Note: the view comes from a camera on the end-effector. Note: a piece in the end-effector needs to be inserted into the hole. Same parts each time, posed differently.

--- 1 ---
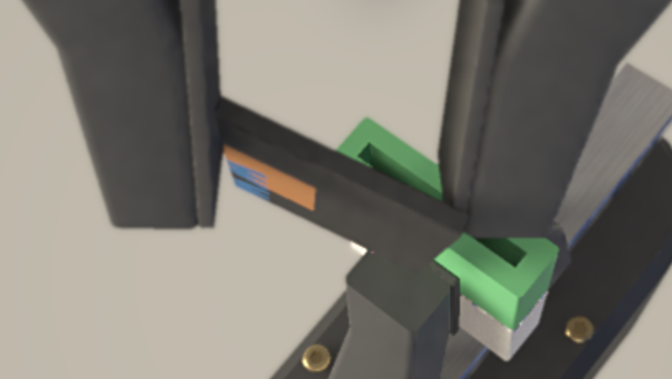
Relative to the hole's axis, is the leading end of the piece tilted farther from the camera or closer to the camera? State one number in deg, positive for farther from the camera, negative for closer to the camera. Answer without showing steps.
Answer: 14.9
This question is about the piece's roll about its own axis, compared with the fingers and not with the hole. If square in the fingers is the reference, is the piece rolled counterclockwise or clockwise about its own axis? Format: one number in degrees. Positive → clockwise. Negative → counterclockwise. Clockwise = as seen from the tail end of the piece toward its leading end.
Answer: 24.7
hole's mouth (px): (439, 203)
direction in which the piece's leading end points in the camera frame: [-0.03, 0.10, 0.99]

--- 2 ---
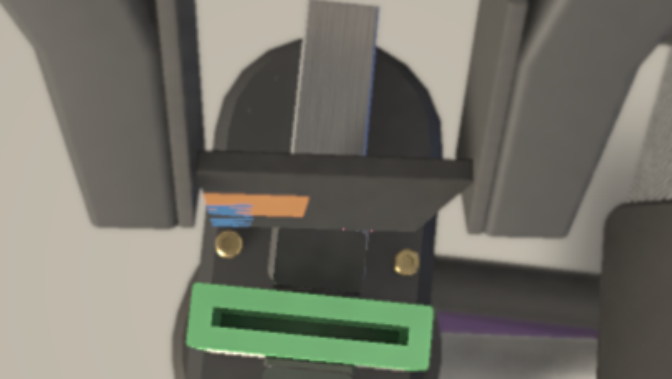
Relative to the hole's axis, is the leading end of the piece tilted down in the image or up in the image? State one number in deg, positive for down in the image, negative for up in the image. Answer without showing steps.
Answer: -0.5
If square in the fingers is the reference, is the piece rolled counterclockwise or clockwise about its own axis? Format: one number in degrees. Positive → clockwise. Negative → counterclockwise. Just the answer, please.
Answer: 0.0
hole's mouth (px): (310, 326)
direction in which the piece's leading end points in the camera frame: [-0.08, 0.09, 0.99]

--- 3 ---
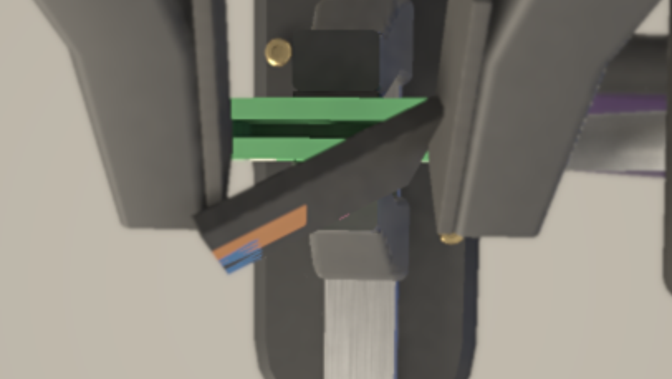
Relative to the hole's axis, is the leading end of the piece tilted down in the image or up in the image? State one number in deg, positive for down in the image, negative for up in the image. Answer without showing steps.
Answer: 12.2
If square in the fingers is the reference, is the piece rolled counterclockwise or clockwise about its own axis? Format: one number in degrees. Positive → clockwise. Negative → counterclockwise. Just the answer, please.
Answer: -28.2
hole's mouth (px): (325, 129)
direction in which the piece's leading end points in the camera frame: [-0.03, 0.10, 0.99]

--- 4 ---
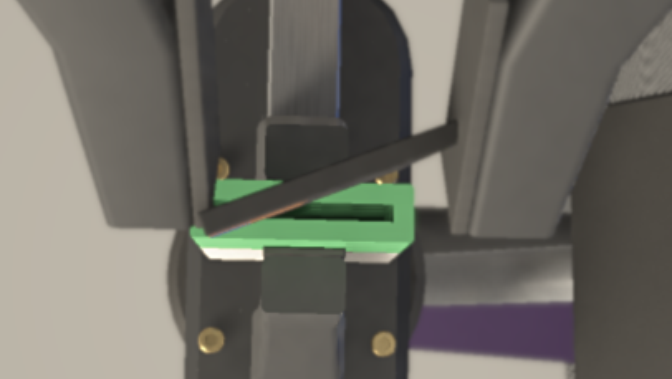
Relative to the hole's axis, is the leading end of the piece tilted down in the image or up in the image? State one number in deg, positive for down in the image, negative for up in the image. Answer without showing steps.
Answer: -6.2
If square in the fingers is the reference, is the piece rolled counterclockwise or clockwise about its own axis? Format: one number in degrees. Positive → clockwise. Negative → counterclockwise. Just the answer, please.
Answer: -21.4
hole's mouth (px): (303, 210)
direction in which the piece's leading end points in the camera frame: [-0.10, -0.03, 0.99]

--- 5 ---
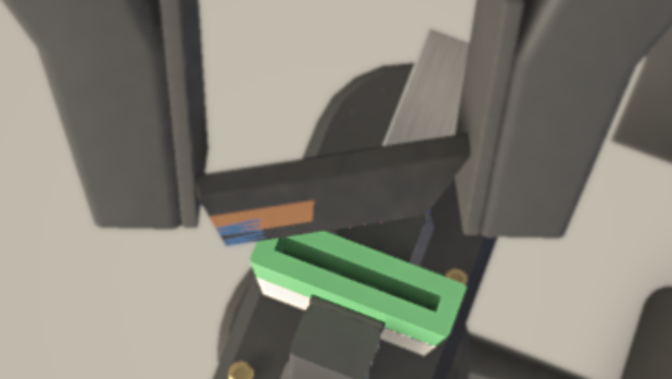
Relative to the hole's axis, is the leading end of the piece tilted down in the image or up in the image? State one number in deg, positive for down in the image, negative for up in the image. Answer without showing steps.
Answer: -3.8
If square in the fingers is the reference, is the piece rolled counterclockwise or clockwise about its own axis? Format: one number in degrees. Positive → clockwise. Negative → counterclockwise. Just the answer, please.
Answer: -10.4
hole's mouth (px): (357, 273)
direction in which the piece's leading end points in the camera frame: [-0.03, 0.10, 0.99]
